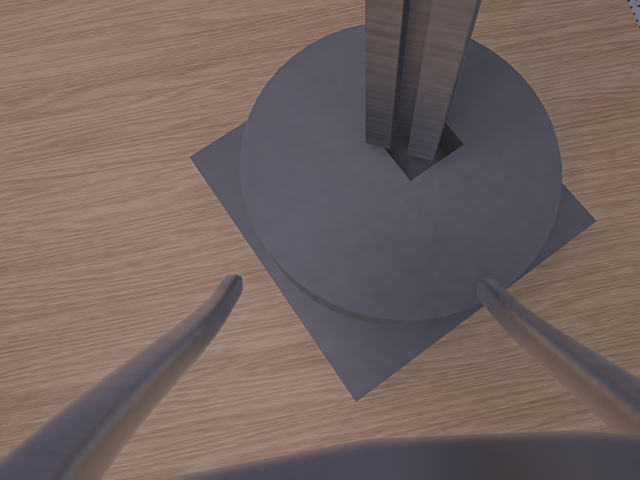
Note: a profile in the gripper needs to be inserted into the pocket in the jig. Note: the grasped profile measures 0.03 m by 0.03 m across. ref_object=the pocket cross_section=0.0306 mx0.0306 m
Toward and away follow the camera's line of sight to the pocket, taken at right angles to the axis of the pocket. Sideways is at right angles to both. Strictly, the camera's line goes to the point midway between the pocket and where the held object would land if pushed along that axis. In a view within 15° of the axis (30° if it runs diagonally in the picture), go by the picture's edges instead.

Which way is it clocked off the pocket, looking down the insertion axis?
Counterclockwise
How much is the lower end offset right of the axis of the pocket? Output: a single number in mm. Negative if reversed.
-5.3
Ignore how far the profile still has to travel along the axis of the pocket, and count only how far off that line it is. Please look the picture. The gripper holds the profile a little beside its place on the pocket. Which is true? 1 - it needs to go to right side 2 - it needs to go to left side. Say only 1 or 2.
1
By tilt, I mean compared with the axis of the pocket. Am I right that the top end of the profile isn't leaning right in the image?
Yes
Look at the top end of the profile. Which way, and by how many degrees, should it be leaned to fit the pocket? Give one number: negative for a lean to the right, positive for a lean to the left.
-8°
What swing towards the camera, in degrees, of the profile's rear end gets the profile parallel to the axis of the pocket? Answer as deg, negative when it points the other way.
6
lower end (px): [408, 124]
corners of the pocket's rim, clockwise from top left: [369, 130], [422, 95], [464, 144], [410, 181]
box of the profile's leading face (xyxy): [365, 90, 451, 161]
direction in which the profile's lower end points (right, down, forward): [0.10, 0.37, 0.92]
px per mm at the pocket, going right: 2.2
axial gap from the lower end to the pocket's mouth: 7.2 mm
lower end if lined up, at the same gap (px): [419, 129]
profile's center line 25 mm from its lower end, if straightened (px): [421, 91]
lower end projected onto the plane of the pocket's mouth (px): [405, 132]
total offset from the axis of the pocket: 5.3 mm
